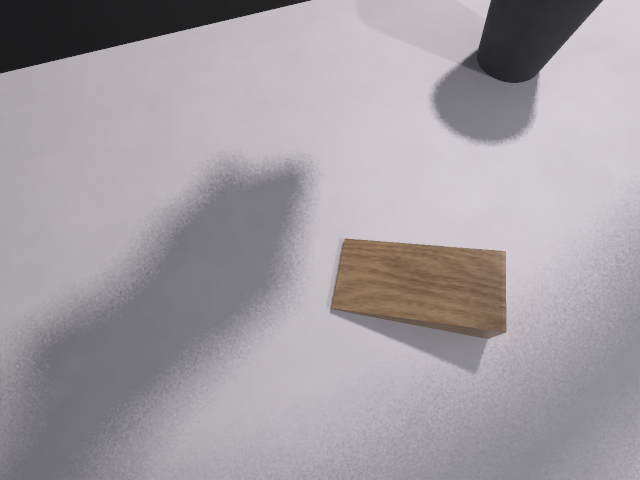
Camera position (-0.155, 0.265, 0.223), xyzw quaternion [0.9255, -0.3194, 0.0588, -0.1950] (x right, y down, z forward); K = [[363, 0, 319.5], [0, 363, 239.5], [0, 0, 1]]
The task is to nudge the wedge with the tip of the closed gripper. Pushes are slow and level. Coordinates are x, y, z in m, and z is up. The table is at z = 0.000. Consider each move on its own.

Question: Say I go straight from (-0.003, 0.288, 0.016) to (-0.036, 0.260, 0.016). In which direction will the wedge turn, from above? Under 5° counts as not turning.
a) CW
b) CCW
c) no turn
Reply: a

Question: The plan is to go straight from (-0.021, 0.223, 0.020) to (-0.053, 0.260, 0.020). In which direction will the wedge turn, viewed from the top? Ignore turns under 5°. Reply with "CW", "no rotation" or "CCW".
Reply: no rotation

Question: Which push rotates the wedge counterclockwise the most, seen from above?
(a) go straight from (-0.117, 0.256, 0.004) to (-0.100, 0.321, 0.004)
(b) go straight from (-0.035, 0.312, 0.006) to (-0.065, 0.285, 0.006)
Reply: (b)

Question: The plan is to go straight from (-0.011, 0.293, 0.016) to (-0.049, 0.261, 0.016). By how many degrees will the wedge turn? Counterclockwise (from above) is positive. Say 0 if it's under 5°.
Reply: -25
